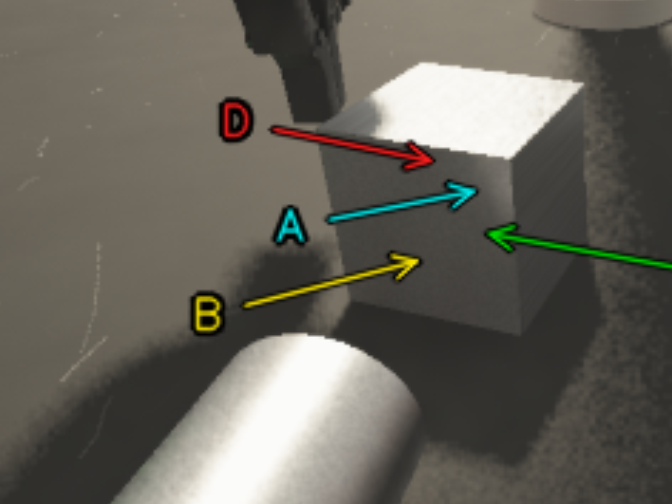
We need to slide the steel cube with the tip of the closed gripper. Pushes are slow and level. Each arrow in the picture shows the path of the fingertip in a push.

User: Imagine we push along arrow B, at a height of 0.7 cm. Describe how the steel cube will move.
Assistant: It slides along with almost no turn.

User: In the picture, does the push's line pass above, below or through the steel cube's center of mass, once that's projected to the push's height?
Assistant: Through it

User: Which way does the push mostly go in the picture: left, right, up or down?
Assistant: right

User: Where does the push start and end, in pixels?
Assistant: From (245, 305) to (416, 261)
